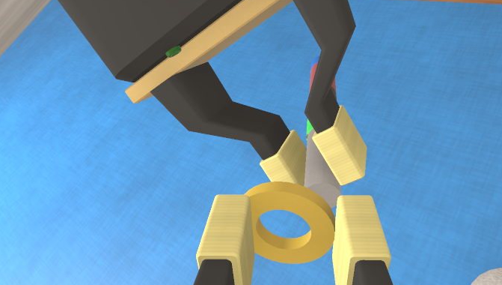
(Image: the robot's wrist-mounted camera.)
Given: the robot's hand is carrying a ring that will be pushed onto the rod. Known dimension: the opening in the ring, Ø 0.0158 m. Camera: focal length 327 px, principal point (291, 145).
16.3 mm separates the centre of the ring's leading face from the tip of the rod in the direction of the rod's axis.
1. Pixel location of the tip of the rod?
(322, 196)
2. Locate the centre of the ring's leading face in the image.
(285, 219)
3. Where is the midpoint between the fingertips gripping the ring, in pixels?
(293, 228)
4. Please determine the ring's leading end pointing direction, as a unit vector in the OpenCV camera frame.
[0.16, -0.54, 0.82]
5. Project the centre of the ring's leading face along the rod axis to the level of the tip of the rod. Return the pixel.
(290, 180)
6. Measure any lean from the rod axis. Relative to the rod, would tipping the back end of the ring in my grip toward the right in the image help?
Yes
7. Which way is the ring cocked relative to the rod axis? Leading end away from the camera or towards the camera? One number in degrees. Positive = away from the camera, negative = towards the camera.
4
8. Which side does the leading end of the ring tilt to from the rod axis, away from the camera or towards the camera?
away
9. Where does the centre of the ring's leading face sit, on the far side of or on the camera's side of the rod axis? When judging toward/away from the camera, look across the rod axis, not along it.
camera's side
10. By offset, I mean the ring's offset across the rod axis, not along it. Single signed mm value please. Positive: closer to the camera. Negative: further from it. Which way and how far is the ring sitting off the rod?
6.6
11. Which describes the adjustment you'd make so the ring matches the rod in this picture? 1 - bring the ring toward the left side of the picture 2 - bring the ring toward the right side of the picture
2
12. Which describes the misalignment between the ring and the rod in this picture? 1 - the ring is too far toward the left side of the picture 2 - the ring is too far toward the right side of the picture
1
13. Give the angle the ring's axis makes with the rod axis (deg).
6°
